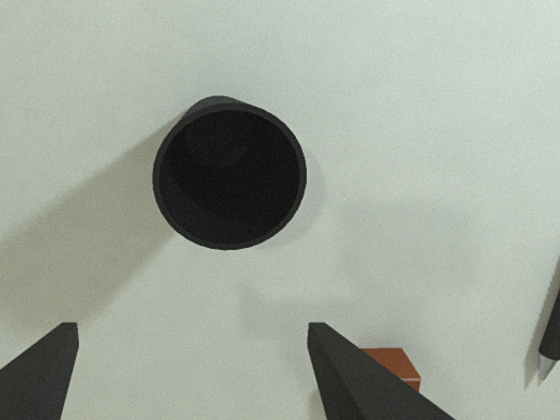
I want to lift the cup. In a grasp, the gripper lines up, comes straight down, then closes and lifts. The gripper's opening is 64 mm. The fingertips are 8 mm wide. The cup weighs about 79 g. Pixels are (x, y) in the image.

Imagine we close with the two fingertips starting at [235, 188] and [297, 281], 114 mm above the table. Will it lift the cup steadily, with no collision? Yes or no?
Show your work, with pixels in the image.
Way in: clear.
Between the pads: nothing. They close 3 mm short of it.
Answer: No
